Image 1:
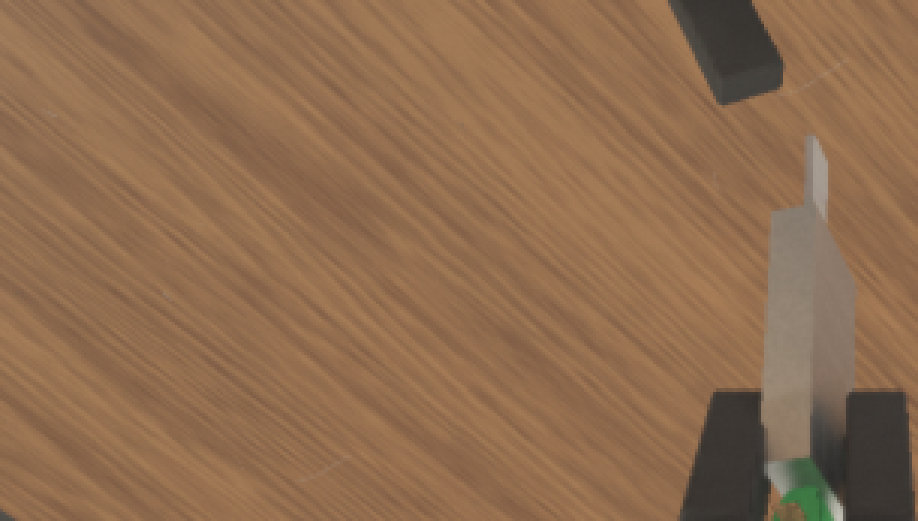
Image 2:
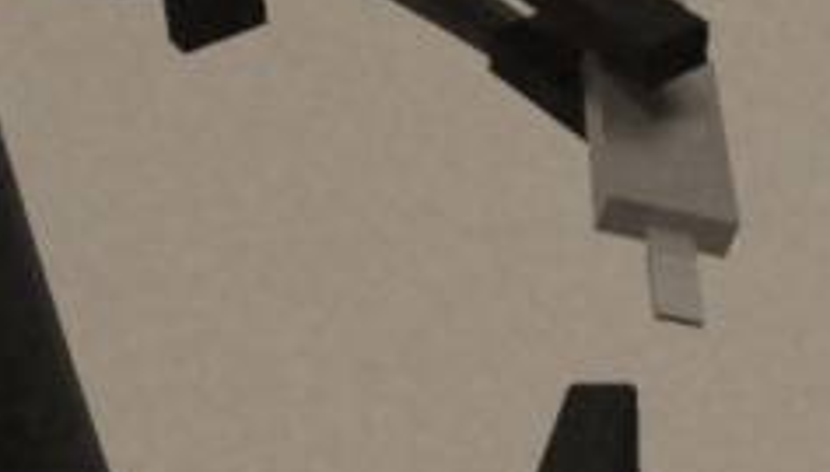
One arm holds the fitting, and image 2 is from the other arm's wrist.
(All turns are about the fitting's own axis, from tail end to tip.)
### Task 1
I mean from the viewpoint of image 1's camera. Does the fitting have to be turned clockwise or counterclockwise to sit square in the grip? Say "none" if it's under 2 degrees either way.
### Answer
clockwise

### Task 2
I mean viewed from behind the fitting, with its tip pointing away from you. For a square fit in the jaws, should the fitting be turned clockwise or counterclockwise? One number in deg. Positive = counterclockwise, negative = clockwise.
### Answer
-16

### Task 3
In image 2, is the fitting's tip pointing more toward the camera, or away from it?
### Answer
toward
